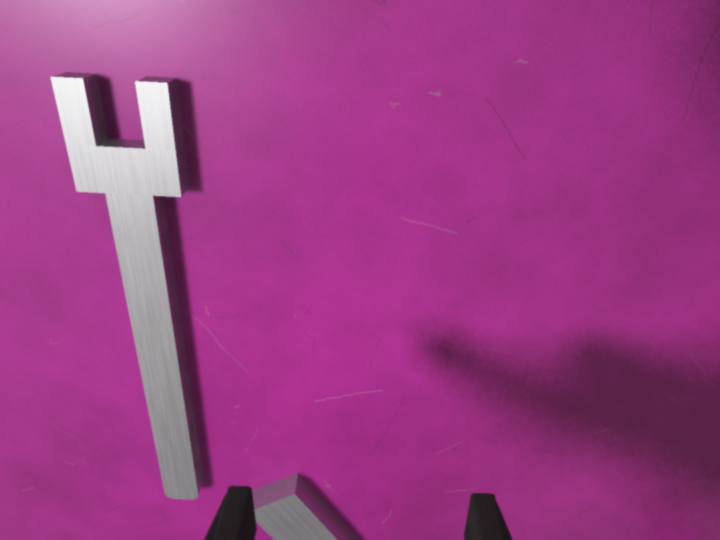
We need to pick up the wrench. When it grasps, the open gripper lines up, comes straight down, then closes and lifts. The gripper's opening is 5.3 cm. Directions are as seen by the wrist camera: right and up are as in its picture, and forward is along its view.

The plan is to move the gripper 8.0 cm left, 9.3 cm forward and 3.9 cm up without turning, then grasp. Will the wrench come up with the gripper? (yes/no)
yes

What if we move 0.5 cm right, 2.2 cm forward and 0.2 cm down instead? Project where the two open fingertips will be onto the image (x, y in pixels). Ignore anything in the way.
[288, 481] and [470, 487]

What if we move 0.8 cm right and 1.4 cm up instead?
[286, 452] and [498, 458]
